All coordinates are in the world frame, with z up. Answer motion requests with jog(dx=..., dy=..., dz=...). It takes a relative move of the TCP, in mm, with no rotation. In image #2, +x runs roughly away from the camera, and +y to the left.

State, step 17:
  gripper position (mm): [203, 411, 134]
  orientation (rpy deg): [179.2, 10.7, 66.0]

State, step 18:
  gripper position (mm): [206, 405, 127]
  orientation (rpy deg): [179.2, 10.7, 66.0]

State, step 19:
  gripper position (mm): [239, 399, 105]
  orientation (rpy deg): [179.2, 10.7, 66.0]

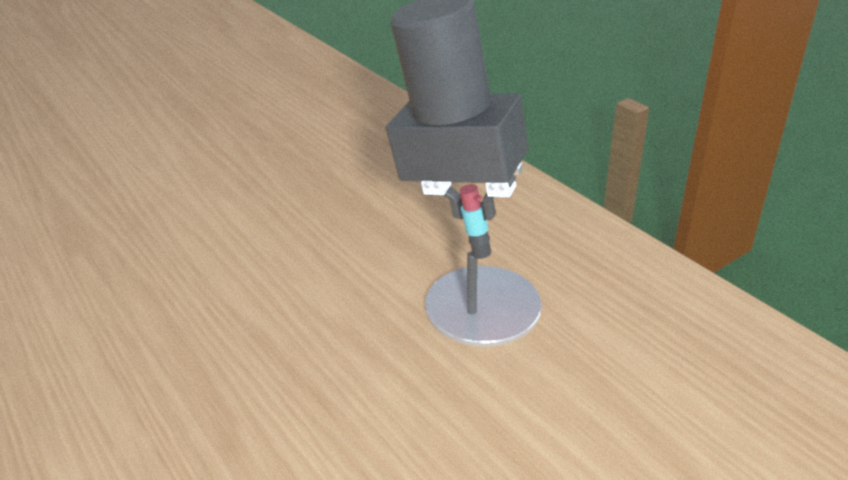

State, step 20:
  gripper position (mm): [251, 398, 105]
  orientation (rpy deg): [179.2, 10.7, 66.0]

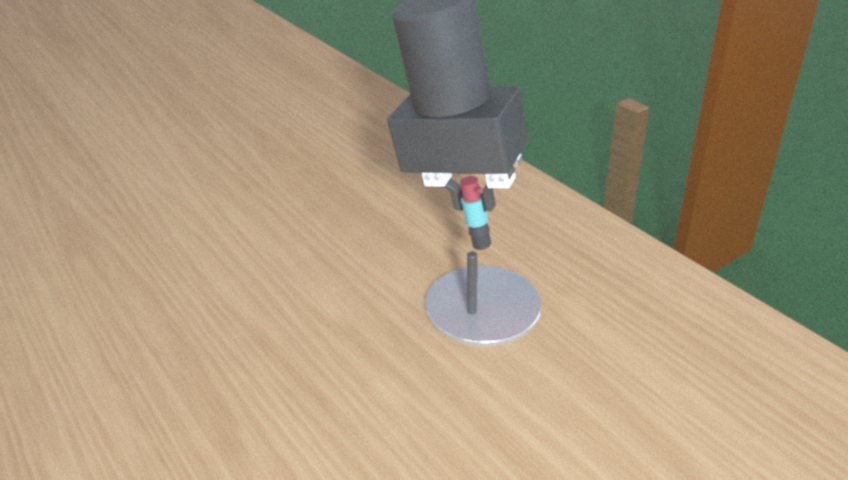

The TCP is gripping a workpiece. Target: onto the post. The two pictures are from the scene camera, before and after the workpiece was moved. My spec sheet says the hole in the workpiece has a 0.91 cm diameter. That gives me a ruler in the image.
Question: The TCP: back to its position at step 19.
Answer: jog(dx=-12, dy=1, dz=0)

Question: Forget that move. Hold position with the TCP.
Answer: jog(dx=0, dy=0, dz=0)
